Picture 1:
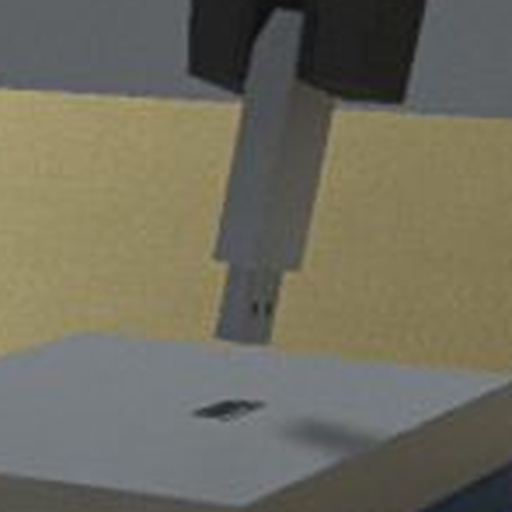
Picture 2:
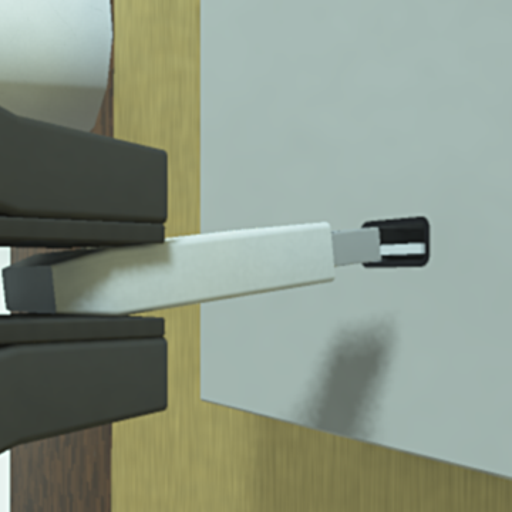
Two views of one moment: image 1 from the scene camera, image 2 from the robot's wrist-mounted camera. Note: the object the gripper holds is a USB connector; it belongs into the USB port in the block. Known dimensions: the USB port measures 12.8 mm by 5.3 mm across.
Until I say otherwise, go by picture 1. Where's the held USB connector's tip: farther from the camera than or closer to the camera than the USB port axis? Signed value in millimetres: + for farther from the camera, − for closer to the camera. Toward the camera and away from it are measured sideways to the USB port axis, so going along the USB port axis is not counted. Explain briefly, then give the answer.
Picture 1: leading end at (241, 341), USB port at (228, 409)
Picture 2: leading end at (347, 245), USB port at (393, 243)
Let g be the gap along the axis, d the offset away from picture 1's camera, and s the offset to the right in picture 1
s ≈ 1.8 mm
In picture 1 it looks 10.8 mm out along the axis: 0.98 g + 0.2 d = 10.8
In picture 2 it looks 6.1 mm out along the axis: 0.76 g - 0.57 d - 0.31 s = 6.1
Solving: g = 10.5 mm, d = 2.4 mm
=> 2.4

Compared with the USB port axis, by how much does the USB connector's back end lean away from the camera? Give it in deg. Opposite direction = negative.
5
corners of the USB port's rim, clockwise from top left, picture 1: (196, 414), (231, 401), (261, 404), (226, 418)
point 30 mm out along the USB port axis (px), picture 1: (233, 220)
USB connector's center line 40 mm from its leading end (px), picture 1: (292, 88)
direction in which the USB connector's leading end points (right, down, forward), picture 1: [-0.19, 0.96, 0.21]
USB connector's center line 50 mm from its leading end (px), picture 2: (36, 288)
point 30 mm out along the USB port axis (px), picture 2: (216, 240)
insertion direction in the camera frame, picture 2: [0.94, 0.00, 0.34]
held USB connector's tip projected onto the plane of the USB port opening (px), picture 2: (407, 246)
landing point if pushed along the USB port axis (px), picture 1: (240, 406)

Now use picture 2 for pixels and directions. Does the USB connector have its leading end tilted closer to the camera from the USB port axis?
no
